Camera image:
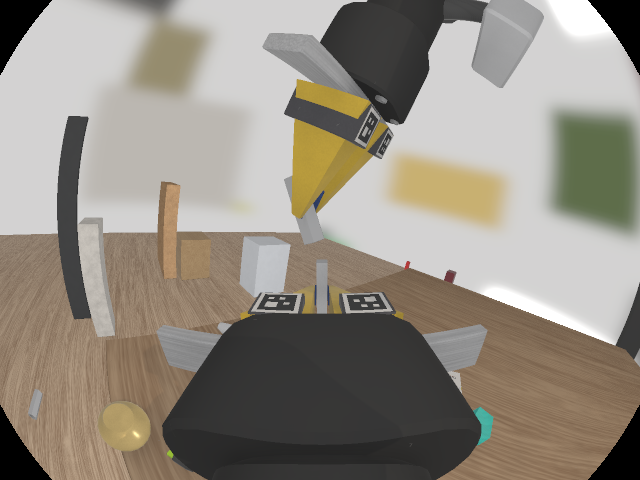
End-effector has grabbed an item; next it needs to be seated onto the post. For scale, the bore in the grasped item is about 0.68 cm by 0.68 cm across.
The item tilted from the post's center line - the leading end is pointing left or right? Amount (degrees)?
17° right
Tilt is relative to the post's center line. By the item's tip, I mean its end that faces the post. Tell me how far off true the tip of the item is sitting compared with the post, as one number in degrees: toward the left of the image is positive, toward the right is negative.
-17°
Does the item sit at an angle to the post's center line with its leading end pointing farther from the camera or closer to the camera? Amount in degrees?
7° closer
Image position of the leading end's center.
[314, 241]
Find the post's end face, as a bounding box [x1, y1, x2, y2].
[316, 259, 327, 263]
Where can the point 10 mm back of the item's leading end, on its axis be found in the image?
[309, 224]
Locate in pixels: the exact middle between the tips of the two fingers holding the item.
[303, 214]
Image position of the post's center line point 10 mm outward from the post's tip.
[321, 244]
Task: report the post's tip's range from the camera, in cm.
12.9 cm
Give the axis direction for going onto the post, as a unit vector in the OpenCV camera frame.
[0.00, 0.97, 0.23]
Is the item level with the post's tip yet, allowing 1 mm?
No
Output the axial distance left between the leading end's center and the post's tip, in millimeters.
12
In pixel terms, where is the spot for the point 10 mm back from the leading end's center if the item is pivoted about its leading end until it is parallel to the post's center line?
[314, 223]
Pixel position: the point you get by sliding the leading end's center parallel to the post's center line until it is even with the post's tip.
[314, 262]
